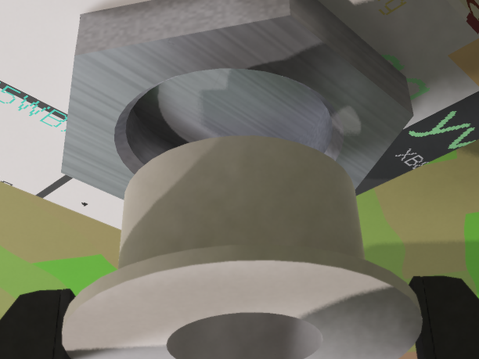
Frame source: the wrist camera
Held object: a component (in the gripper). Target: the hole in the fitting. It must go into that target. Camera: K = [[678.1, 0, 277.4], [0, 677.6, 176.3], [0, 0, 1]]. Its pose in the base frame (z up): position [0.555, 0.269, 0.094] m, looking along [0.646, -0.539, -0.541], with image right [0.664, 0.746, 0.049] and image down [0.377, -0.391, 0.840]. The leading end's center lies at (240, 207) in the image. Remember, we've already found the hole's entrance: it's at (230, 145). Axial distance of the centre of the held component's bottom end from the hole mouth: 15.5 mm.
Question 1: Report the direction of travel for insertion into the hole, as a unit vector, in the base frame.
[0.00, 0.00, -1.00]
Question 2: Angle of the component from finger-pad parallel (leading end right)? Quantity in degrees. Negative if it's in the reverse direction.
0
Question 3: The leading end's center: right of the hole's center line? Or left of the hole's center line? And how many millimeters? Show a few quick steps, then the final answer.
Leading end at (240, 207), hole at (230, 145)
Gap along the axis ≈ 15.5 mm
Pushed straight in, it lands at (239, 127)
Its miss has a component of 9.0 px right
Scale that way ≈ 5.85 px/mm
Offset = 9.0 / 5.85 = 1.5 mm
Answer: 1.5 mm right
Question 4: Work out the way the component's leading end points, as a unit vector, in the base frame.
[0.03, -0.03, -1.00]
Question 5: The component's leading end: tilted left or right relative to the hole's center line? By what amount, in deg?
0°
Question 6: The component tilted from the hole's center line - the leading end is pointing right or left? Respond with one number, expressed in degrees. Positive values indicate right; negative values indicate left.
0
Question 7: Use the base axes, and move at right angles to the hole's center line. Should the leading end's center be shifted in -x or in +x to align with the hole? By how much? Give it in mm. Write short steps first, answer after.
Move right ≈ -1.5 mm, along [0.70, 0.72, 0.00]
Move away from the camera ≈ 5.0 mm, along [0.72, -0.70, 0.00]
x: -1.5 × 0.7 + 5.0 × 0.72 = 2.6 mm
Answer: 2.6 mm +x
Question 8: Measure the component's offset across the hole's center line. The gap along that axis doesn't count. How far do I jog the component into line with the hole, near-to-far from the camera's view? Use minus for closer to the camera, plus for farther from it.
+5.0 mm
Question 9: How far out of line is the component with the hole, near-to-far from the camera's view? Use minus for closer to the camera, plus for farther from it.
-5.0 mm
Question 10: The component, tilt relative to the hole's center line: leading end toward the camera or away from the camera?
Away
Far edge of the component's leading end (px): (241, 261)
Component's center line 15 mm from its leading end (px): (243, 295)
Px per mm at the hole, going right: 5.8
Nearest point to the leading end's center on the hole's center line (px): (231, 223)
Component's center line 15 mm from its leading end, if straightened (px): (243, 297)
